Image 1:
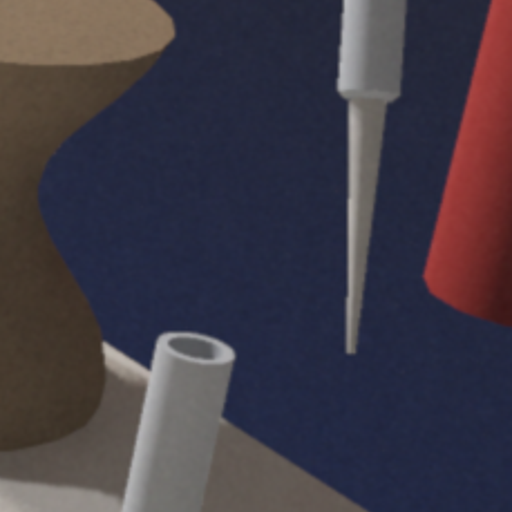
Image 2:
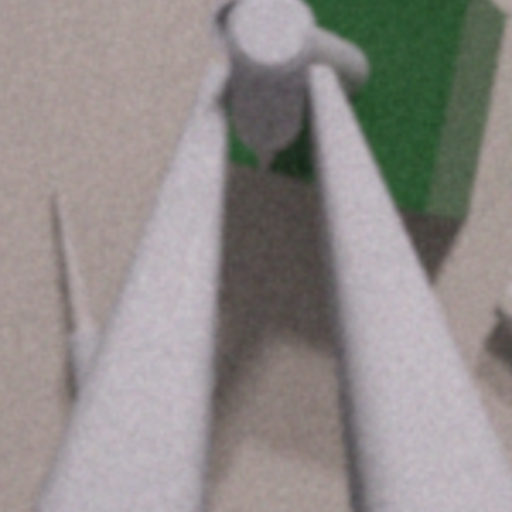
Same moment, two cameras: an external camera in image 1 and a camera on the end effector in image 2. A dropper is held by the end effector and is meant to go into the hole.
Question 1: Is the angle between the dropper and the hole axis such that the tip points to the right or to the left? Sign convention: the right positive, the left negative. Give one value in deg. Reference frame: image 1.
8
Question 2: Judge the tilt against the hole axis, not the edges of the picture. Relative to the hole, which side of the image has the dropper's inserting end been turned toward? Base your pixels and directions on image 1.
Right
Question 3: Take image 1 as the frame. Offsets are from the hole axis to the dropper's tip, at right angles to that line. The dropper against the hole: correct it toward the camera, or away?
toward the camera
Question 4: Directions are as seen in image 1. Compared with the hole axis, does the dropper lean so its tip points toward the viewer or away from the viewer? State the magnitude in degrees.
Toward, 20 degrees
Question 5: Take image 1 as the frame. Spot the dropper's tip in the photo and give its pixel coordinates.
[351, 353]
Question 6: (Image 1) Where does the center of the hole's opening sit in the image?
[196, 348]
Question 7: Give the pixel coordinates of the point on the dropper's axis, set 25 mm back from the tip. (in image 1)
[362, 187]
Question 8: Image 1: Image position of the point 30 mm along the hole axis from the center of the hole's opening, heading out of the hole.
[236, 160]
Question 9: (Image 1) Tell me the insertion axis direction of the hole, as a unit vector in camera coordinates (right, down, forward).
[-0.14, 0.93, 0.34]
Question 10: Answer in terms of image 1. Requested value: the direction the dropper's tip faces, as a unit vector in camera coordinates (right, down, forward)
[-0.08, 1.00, -0.03]
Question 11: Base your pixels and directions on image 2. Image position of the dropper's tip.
[264, 167]
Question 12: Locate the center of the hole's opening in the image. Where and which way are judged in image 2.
[236, 25]
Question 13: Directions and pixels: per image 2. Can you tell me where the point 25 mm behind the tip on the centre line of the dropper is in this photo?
[265, 137]
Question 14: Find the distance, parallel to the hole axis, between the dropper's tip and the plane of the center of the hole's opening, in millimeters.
1.4 mm
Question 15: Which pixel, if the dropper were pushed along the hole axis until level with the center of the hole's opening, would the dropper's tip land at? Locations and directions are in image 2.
[267, 167]
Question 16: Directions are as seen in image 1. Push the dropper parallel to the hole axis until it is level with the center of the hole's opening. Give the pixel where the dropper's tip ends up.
[349, 361]
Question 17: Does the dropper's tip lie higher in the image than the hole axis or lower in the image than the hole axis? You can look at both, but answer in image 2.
Lower
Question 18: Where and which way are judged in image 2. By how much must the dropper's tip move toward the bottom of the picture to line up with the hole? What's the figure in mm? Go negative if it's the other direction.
-20.5
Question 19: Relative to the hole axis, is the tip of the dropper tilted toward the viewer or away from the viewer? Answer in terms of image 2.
Away
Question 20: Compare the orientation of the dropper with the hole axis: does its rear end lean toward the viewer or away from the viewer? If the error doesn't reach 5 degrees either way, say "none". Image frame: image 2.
Toward
